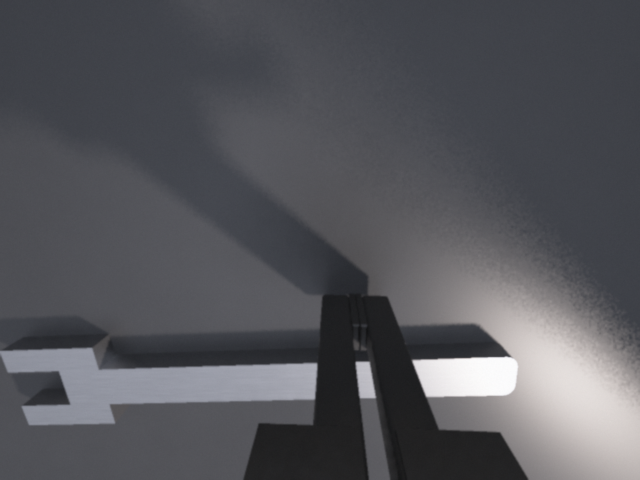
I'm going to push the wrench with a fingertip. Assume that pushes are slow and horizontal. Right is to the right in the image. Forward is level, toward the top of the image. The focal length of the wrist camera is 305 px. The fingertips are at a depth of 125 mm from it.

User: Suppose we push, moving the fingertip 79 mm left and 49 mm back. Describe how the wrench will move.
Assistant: It slides along with almost no turn.
